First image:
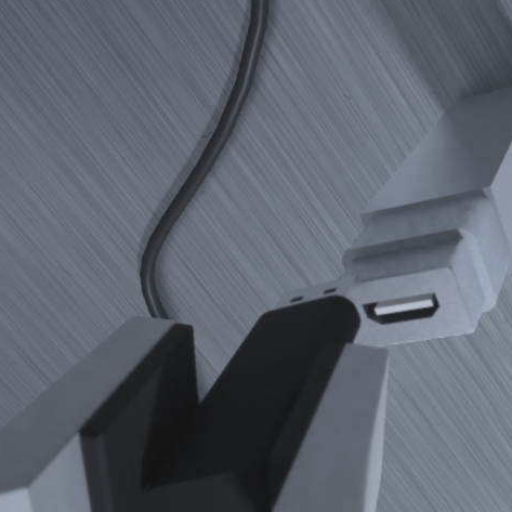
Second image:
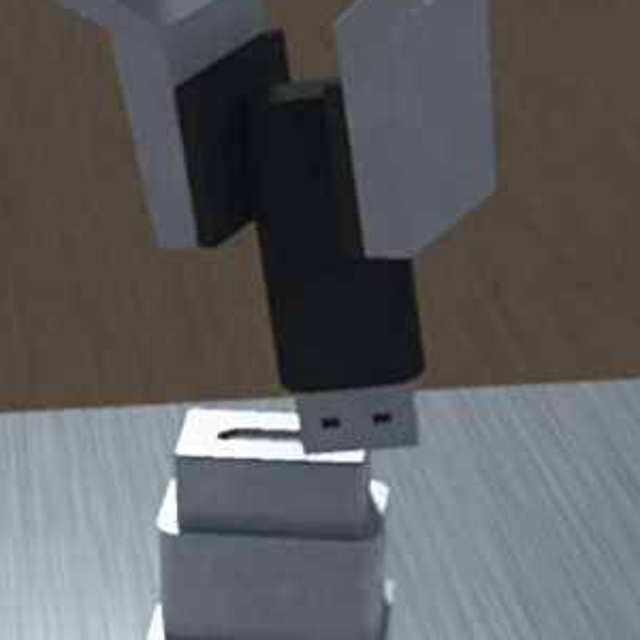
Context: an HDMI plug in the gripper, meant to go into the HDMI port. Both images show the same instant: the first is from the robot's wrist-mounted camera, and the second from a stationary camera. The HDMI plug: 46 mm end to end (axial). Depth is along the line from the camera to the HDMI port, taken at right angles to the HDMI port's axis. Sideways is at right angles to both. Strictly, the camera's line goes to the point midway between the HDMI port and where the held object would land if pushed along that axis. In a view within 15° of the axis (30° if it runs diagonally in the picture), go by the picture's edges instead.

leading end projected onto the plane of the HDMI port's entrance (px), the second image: (361, 462)
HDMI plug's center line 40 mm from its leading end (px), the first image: (231, 463)

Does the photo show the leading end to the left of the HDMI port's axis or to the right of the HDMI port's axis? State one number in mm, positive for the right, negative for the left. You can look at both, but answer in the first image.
-12.9

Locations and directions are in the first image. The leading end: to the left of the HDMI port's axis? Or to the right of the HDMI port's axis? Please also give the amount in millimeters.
left, 12.9 mm

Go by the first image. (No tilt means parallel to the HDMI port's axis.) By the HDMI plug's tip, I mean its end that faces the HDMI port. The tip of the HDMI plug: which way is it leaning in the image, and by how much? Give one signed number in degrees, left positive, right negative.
5.2°
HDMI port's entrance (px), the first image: (402, 309)
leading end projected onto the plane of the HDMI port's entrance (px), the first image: (331, 286)
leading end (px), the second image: (362, 444)

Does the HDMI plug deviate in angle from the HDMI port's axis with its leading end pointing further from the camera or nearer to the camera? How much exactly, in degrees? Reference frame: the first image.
further, 6.3°
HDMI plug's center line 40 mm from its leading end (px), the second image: (318, 136)
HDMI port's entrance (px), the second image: (273, 435)
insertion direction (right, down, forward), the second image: [0.08, 0.91, 0.41]
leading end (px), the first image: (325, 293)
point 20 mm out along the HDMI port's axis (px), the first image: (361, 384)
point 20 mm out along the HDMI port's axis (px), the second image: (274, 288)

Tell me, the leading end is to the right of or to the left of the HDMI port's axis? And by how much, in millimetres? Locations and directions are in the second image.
right, 10.8 mm

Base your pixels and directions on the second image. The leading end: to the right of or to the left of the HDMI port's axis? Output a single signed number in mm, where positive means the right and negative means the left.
10.8

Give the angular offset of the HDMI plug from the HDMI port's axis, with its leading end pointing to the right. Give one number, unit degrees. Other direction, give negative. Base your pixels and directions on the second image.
8.1

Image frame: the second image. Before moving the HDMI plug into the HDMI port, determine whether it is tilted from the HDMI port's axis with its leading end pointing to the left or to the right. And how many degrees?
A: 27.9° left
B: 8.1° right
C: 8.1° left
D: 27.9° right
B
